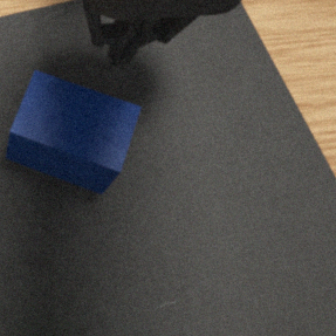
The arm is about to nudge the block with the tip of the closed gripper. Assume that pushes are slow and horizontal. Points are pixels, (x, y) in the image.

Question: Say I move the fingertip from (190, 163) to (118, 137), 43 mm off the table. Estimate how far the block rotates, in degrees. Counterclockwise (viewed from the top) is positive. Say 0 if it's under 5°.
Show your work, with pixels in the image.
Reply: In the image, it goes mostly left.
The center of mass is at (69, 134). Projected to the push's height, it's at (74, 123).
The push's line passes through the center of mass.
Pushing left, through the center of mass, slides it with almost no turn.
Answer: 0
